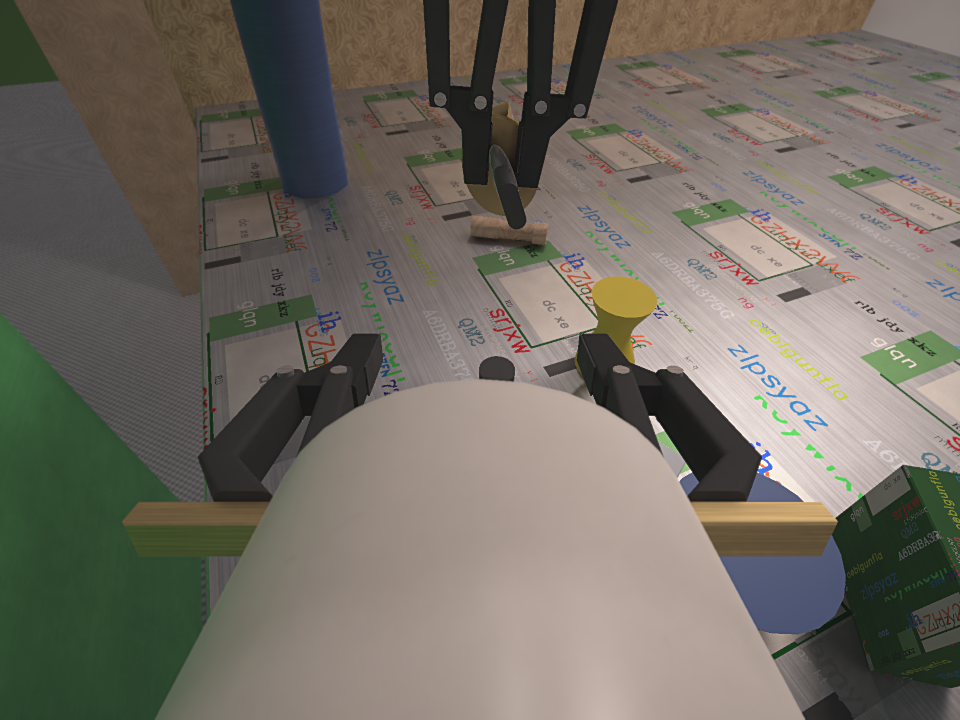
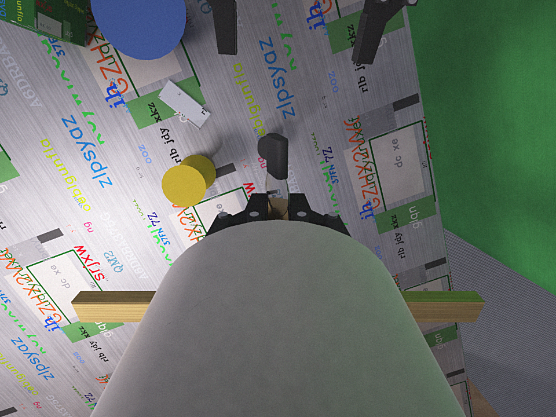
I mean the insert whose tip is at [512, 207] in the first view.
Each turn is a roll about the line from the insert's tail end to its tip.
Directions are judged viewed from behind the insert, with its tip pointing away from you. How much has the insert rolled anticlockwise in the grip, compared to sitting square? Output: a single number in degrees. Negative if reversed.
-24
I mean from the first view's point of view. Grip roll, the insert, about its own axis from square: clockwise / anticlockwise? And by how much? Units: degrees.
Anticlockwise, 24 degrees
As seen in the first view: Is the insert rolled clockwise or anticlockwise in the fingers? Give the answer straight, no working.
Anticlockwise
